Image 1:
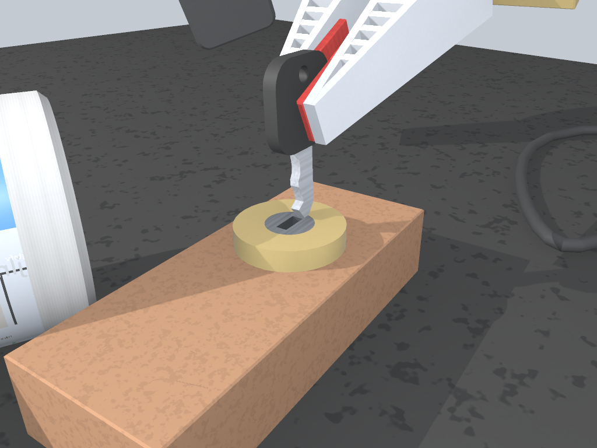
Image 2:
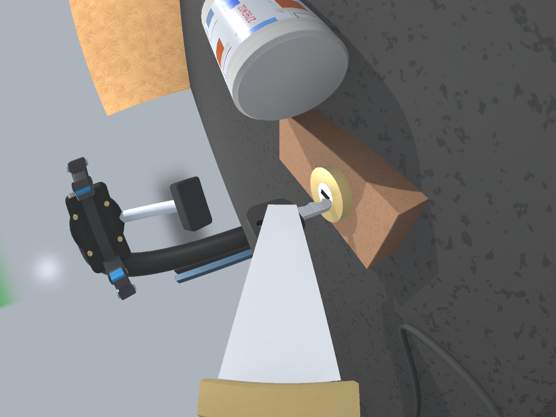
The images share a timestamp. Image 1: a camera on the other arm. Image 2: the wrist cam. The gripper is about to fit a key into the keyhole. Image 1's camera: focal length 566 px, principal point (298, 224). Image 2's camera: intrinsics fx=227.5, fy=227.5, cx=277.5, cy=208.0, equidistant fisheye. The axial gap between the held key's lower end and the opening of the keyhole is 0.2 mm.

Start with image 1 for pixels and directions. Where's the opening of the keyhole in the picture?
(289, 222)
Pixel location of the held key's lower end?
(302, 215)
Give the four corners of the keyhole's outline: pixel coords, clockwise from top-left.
(276, 227), (292, 216), (302, 218), (286, 230)
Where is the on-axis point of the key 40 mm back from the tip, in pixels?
(297, 59)
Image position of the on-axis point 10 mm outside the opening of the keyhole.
(289, 187)
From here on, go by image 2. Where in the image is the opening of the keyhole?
(325, 195)
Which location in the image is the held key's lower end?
(330, 202)
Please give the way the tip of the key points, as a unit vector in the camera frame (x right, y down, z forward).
[0.91, -0.29, 0.31]
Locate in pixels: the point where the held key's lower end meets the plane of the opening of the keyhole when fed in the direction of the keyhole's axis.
(330, 202)
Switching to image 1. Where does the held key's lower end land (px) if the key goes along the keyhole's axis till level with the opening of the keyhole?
(302, 215)
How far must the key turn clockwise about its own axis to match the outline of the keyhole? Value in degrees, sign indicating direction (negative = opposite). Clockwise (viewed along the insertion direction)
0
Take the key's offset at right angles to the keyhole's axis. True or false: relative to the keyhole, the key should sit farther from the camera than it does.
False
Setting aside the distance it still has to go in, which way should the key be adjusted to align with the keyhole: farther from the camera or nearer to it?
Nearer
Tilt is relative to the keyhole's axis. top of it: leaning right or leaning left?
left
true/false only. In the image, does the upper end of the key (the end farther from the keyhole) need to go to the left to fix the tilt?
false
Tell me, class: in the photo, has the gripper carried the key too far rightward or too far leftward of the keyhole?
It has carried it too far rightward.
